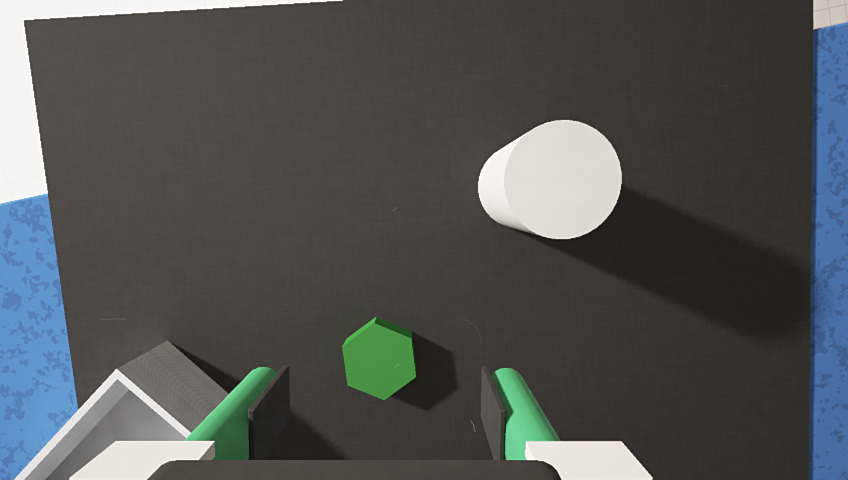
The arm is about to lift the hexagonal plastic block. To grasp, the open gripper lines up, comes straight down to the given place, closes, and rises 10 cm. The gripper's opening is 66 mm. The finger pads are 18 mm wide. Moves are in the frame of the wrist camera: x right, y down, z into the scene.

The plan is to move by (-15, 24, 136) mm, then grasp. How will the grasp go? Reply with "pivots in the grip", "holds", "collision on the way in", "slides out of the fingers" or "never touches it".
holds
